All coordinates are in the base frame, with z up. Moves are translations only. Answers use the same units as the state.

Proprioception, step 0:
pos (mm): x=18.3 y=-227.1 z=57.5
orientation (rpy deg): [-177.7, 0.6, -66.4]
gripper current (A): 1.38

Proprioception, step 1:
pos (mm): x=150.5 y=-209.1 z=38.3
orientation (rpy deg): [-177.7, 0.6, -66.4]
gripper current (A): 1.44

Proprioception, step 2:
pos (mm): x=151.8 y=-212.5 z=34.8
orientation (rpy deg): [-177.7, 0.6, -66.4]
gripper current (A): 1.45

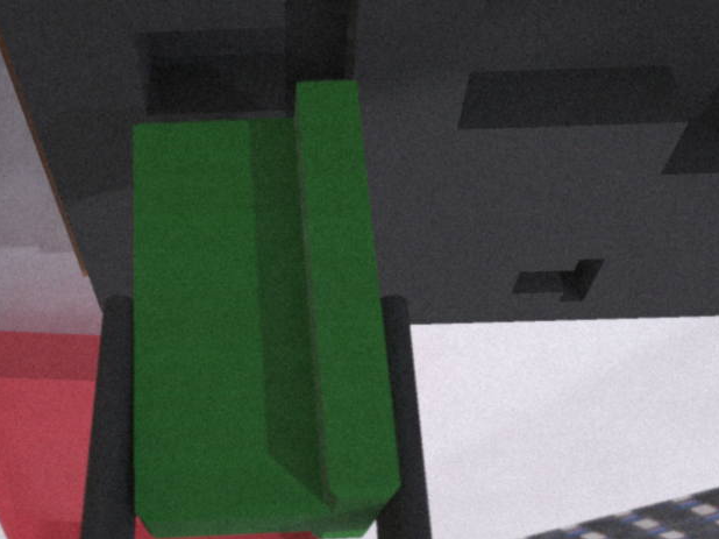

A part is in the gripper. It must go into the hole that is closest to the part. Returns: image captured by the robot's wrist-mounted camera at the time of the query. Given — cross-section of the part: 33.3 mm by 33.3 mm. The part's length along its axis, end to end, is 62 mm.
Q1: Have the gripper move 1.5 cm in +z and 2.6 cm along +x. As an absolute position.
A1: x=177.8 y=-212.5 z=49.8

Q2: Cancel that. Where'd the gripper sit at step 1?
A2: x=150.5 y=-209.1 z=38.3

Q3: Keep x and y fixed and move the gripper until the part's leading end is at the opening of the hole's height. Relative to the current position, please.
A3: x=0.0 y=0.0 z=-14.6
